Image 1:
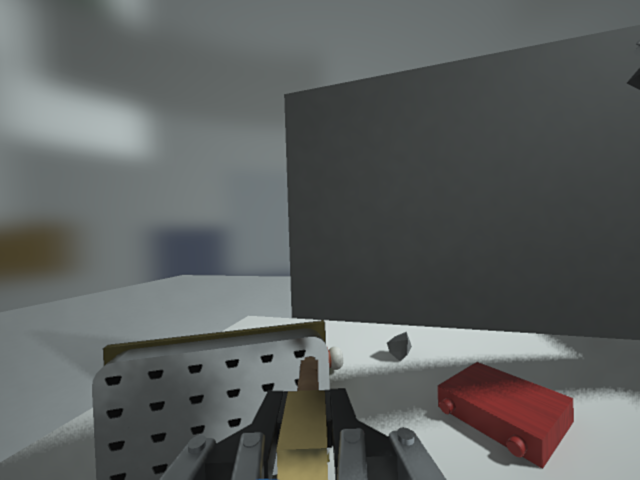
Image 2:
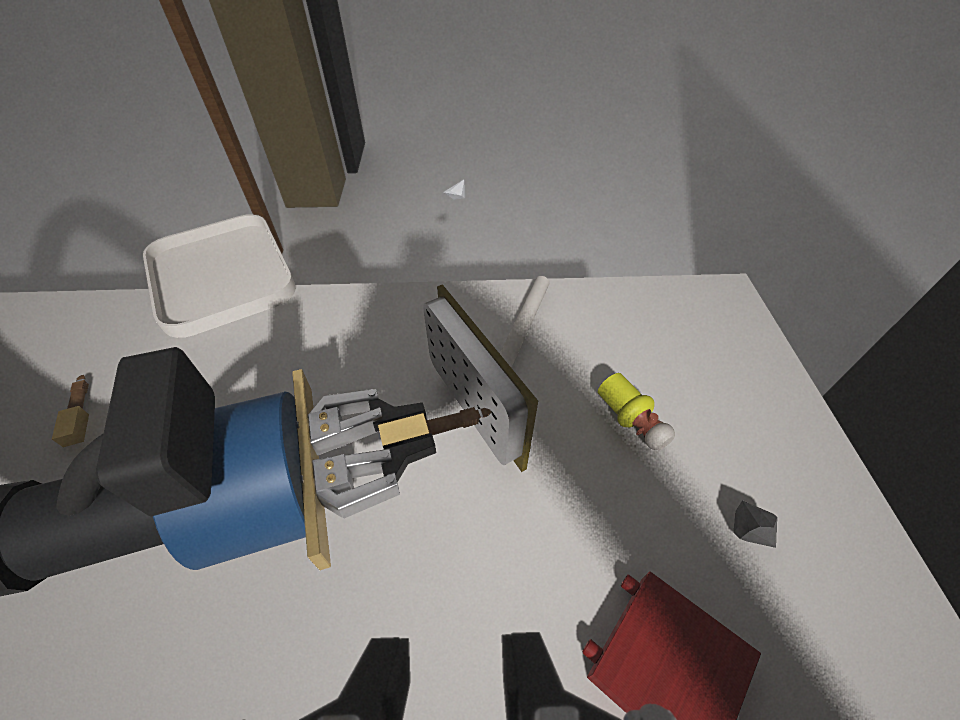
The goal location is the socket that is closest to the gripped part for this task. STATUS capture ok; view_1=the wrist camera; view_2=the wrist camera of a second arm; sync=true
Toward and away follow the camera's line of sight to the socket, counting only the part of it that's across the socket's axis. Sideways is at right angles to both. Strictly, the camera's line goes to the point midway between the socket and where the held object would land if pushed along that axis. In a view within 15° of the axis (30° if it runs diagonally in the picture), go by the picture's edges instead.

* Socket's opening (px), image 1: (299, 354)
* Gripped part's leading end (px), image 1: (310, 357)
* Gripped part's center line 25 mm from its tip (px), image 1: (308, 384)
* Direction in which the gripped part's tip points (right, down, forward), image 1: [-0.01, 0.00, 1.00]
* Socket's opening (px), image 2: (494, 401)
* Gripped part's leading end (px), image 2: (490, 411)
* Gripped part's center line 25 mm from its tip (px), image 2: (451, 422)
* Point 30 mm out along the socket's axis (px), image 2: (451, 423)
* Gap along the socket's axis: 5.6 mm
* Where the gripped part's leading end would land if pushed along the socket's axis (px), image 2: (498, 407)
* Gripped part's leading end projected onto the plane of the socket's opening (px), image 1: (308, 352)
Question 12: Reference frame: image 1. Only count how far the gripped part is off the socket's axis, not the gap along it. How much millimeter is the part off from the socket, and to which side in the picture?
4.6 mm to the right
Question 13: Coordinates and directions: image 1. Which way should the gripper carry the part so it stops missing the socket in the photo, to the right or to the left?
It should carry it to the left.
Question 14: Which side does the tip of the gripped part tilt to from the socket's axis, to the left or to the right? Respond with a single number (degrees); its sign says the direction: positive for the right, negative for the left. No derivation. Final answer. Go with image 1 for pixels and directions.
+12
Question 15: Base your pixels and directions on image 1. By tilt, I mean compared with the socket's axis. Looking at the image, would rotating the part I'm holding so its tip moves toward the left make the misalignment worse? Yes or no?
No
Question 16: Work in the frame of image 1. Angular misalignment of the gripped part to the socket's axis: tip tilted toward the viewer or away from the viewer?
Away
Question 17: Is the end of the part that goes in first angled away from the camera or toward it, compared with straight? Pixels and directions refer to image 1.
away
